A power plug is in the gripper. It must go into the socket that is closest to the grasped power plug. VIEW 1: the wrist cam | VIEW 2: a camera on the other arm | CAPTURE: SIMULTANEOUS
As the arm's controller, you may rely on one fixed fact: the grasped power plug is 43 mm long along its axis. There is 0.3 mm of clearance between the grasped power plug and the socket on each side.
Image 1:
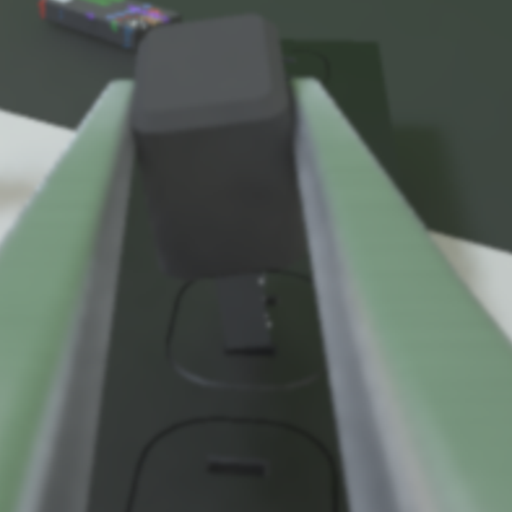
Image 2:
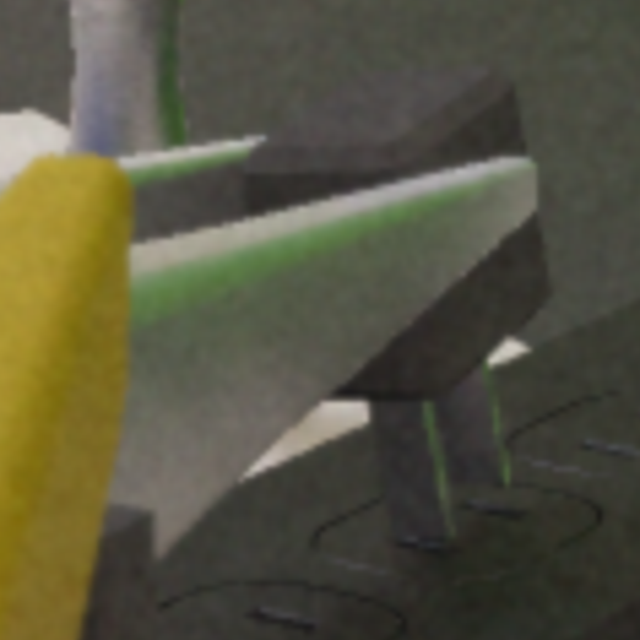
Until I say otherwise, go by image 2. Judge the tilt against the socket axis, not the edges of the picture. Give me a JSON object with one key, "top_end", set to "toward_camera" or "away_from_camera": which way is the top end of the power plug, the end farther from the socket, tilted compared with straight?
{"top_end": "toward_camera"}
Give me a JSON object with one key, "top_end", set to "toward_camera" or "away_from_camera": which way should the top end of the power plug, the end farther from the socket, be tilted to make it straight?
{"top_end": "away_from_camera"}
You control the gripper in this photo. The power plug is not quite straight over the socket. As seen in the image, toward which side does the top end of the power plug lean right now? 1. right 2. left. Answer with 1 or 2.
2
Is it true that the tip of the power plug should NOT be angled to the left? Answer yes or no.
no
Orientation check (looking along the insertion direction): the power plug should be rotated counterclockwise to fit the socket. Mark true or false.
False
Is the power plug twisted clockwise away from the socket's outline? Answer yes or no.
No
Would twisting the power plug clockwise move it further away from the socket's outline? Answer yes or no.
No
